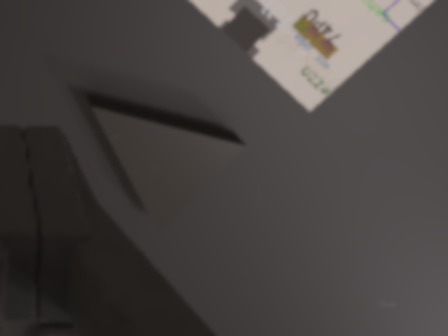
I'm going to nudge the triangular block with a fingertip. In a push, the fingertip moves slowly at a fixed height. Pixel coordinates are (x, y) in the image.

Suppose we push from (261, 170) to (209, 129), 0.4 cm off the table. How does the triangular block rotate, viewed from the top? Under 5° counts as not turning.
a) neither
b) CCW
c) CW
b

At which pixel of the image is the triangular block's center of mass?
(161, 155)
